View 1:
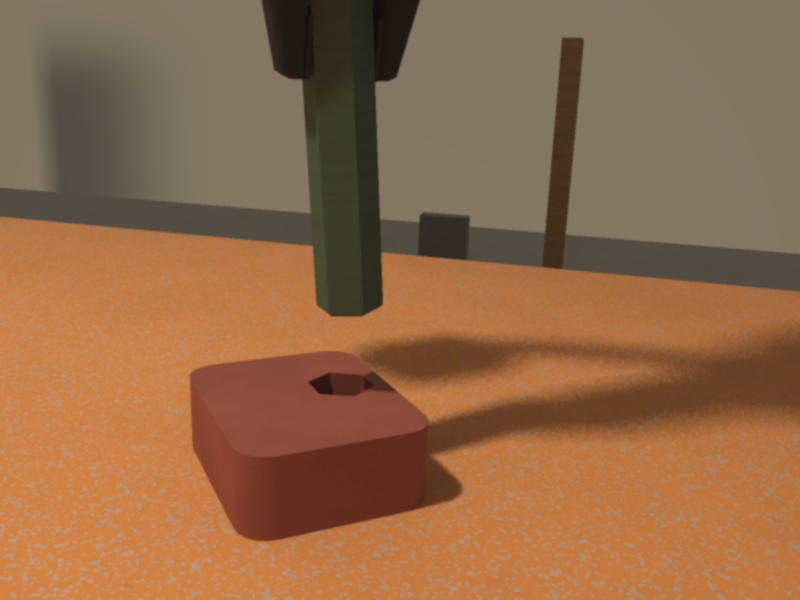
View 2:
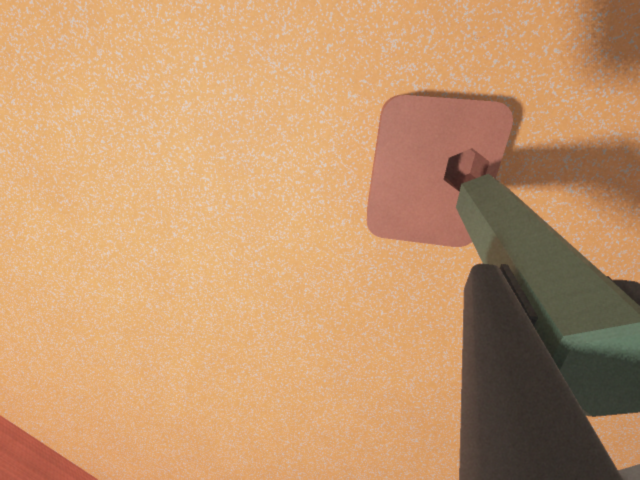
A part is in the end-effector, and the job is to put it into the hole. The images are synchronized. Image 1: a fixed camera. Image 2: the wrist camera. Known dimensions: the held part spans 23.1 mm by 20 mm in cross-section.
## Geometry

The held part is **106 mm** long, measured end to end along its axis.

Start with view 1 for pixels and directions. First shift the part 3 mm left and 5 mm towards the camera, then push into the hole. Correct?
Not yet. That move goes the wrong way. Swing the part's tail end 4° right and 2° away from the camera, pivoting on its tip. Shift the part 3 mm left and 5 mm away from the camera. Then guide it straight in.
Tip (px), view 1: (349, 307)
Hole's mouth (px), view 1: (341, 384)
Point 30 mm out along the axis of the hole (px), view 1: (342, 304)
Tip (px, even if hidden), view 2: (480, 197)
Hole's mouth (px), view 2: (465, 170)
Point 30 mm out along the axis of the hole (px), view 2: (483, 185)
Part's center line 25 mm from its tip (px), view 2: (495, 216)
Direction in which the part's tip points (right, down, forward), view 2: [0.24, -0.41, 0.88]
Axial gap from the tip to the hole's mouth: 30 mm
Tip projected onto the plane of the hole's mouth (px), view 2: (464, 181)
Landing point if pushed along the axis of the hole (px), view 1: (348, 389)
